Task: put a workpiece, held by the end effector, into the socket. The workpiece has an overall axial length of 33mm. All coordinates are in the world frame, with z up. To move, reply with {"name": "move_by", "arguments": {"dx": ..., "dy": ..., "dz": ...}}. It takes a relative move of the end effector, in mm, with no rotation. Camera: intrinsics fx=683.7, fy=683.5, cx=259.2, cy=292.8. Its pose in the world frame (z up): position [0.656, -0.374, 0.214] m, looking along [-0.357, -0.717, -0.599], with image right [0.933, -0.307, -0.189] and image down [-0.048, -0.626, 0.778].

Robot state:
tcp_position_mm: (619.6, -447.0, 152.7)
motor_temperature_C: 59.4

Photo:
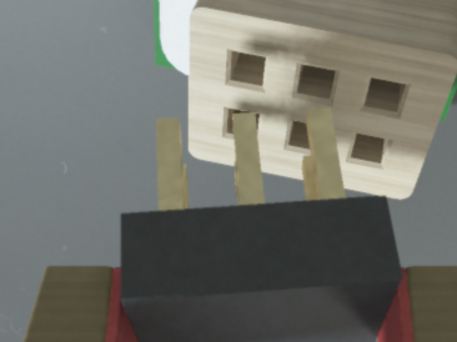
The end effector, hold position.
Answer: {"name": "move_by", "arguments": {"dx": 0.0, "dy": 0.0, "dz": 0.0}}
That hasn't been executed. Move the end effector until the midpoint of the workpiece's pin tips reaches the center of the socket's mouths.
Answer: {"name": "move_by", "arguments": {"dx": 8.5, "dy": -4.3, "dz": -12.4}}
